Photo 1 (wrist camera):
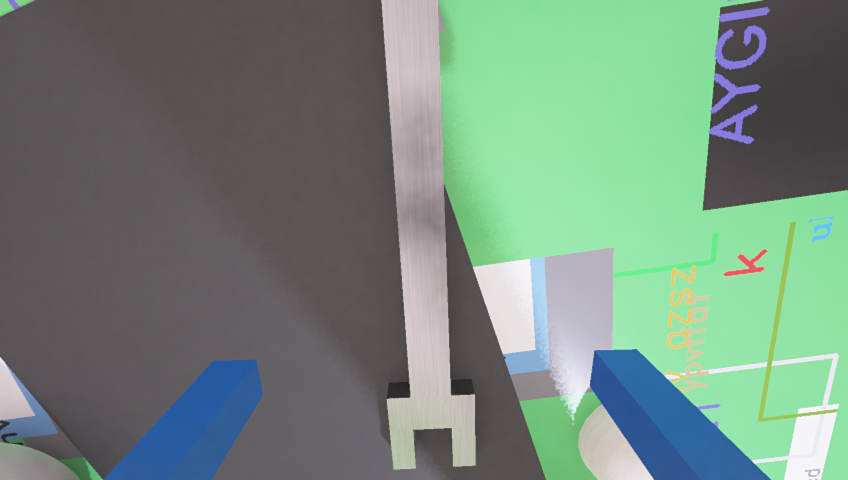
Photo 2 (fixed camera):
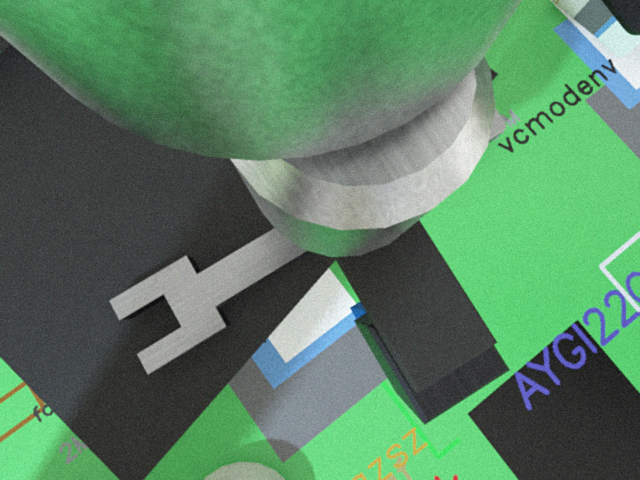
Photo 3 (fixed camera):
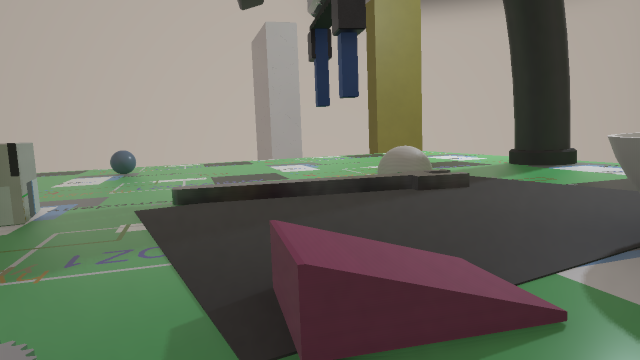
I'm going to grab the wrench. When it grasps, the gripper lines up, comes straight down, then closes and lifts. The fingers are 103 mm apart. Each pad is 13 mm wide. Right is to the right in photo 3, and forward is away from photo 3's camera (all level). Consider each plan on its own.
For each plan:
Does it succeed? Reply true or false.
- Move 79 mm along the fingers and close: true
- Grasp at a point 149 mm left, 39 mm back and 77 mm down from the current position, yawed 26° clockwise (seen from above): false
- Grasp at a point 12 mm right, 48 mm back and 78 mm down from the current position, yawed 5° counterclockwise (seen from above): false
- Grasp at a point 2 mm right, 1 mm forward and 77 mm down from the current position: true
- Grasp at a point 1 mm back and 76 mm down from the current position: true
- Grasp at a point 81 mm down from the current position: true
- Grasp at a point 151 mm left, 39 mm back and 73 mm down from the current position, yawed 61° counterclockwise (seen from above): false
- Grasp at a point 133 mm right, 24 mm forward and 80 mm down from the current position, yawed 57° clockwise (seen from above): false
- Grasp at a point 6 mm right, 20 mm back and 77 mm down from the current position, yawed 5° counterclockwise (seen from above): true
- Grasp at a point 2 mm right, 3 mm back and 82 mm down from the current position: true
